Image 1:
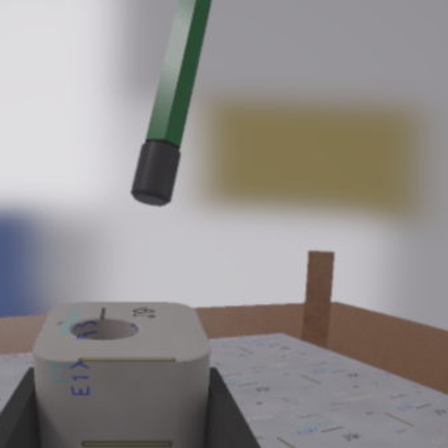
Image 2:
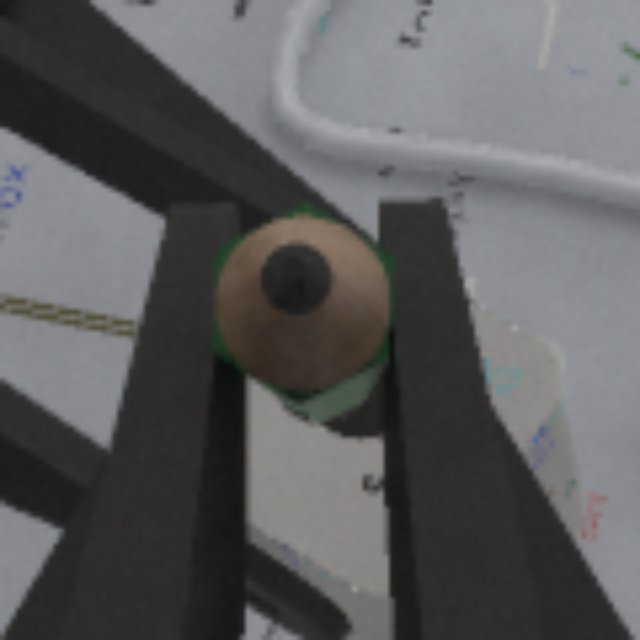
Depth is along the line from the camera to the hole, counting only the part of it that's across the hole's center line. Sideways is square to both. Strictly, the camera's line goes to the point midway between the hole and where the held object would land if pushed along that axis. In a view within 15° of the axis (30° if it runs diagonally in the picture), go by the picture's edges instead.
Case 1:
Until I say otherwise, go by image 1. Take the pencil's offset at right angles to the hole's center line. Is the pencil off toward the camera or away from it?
away

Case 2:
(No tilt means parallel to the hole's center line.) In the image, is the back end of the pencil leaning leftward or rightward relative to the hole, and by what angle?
Rightward, 12.6°

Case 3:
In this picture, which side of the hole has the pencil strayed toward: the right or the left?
It has strayed toward the right.

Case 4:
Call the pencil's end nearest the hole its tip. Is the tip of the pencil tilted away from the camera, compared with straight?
No

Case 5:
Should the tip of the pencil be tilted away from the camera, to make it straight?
Yes
